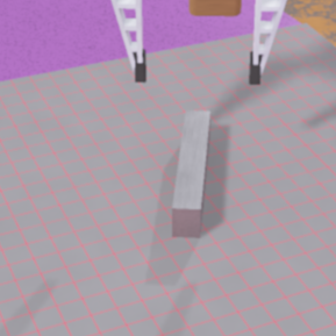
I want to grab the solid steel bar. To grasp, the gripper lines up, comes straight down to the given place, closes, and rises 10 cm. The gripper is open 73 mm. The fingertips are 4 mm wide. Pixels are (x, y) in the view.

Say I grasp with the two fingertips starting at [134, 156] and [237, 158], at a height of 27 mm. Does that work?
No
